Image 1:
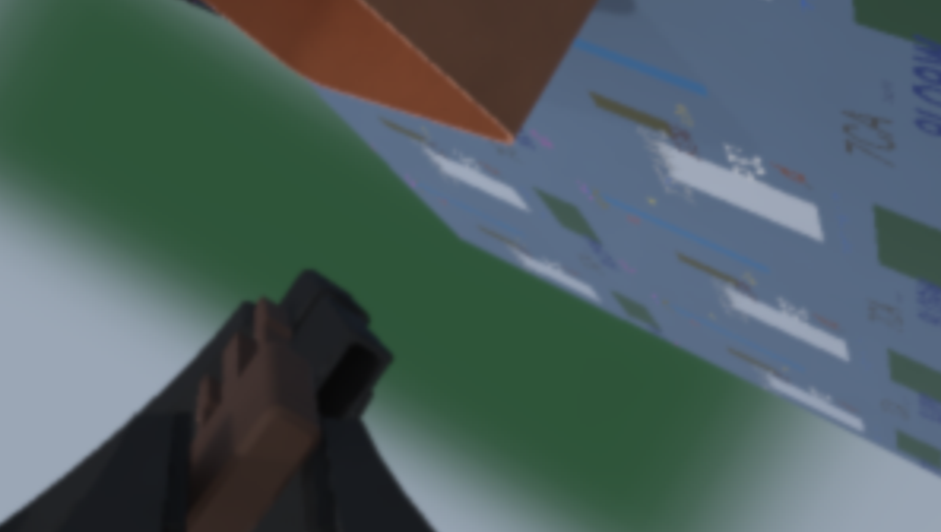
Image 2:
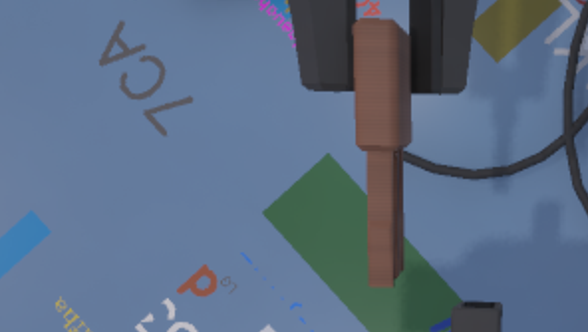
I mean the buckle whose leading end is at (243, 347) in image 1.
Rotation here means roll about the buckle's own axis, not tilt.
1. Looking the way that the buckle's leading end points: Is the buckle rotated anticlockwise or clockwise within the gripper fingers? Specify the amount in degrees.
clockwise, 31 deg
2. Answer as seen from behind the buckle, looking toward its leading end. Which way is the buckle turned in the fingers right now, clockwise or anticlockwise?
clockwise
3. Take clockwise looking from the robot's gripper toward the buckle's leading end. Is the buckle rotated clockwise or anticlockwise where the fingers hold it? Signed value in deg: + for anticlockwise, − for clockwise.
-31
